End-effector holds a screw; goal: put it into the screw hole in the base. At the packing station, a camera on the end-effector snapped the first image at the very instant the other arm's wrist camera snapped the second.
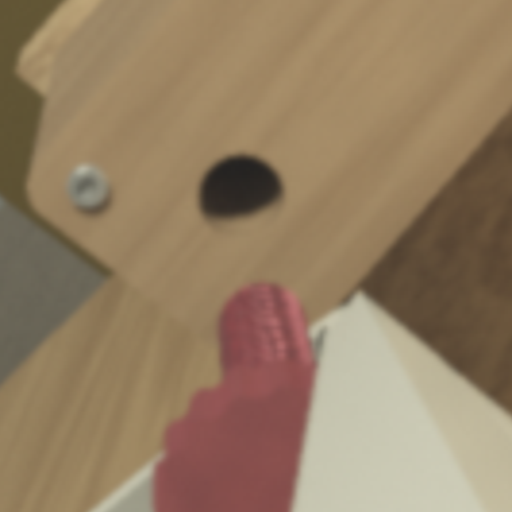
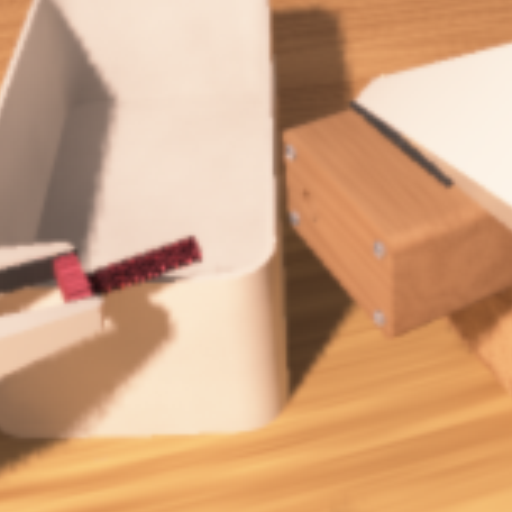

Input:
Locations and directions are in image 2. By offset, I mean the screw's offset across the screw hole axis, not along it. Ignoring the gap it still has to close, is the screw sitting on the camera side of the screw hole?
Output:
No
